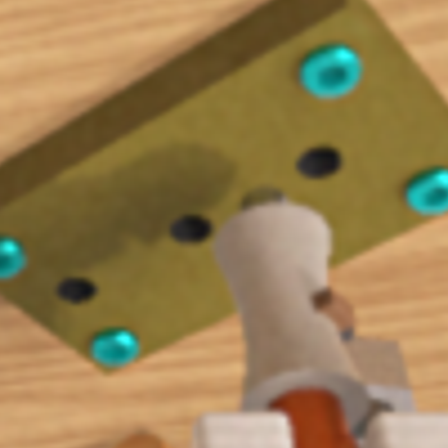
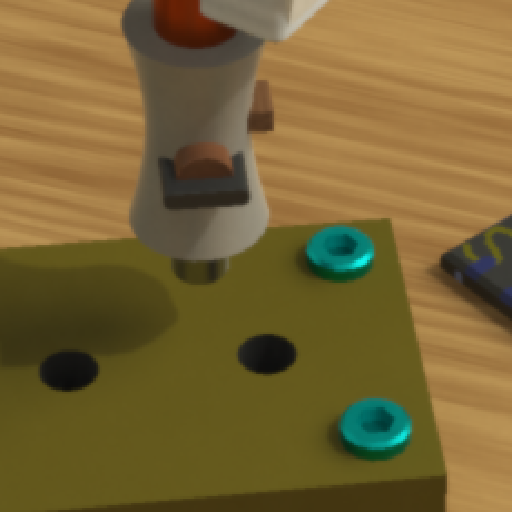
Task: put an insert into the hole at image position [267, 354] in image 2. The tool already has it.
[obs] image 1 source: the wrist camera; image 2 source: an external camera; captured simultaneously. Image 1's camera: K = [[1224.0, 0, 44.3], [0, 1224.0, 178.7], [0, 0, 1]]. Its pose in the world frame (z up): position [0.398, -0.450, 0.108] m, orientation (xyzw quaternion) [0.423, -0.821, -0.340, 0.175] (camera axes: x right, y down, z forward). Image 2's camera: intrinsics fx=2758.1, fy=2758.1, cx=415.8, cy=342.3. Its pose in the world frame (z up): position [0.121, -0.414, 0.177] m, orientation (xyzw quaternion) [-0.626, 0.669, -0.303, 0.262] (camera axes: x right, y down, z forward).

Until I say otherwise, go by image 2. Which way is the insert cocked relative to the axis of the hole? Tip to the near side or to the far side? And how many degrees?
far side, 1°
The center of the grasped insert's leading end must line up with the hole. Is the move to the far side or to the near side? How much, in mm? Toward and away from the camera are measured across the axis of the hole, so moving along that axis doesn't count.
near side, 4.5 mm
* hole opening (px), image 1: (319, 162)
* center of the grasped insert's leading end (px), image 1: (262, 201)
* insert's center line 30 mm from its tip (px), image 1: (309, 436)
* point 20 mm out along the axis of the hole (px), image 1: (351, 299)
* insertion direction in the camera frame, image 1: [0.00, -0.71, 0.71]
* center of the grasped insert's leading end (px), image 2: (199, 267)
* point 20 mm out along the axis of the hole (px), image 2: (265, 181)
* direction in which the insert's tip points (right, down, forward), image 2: [-0.04, 0.73, 0.69]
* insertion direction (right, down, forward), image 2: [-0.03, 0.73, 0.68]
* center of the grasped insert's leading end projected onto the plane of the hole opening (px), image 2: (201, 321)
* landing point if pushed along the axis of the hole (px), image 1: (255, 160)
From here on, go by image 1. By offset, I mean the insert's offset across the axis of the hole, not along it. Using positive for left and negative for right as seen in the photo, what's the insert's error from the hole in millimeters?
+7.0 mm
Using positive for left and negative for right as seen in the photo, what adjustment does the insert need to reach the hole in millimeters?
-7.0 mm
